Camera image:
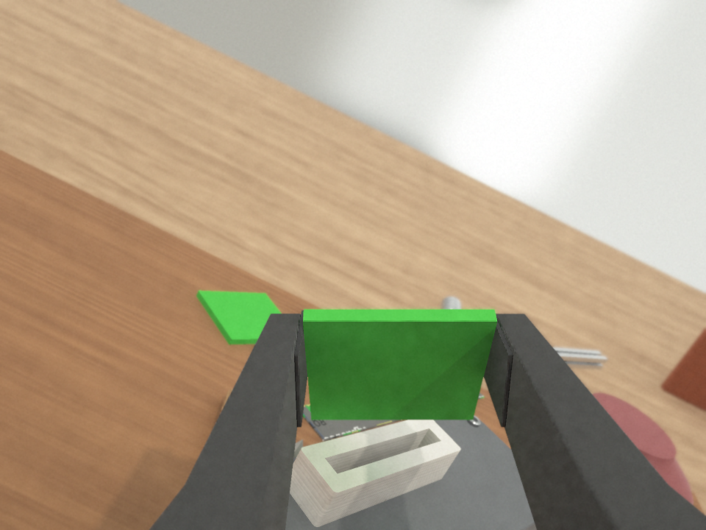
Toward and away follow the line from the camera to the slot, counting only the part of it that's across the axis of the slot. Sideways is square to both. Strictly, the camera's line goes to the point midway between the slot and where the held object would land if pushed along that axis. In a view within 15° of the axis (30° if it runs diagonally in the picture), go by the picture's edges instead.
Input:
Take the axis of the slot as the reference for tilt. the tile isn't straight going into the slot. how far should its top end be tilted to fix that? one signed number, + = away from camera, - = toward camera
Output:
+30°
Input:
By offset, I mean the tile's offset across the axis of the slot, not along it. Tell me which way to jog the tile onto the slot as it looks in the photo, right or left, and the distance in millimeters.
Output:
Right, 3.6 millimeters
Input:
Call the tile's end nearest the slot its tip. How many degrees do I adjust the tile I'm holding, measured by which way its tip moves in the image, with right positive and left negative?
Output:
-13°
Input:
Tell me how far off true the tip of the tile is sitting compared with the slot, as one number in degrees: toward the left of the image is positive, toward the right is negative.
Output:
-13°
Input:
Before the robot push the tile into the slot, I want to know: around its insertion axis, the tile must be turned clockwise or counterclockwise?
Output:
Counterclockwise
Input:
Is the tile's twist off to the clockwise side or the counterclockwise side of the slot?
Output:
clockwise
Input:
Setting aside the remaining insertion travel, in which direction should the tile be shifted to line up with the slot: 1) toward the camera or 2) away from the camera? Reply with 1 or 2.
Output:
2
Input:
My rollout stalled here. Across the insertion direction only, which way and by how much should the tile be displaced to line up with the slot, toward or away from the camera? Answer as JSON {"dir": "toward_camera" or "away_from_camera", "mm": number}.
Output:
{"dir": "away_from_camera", "mm": 2.7}
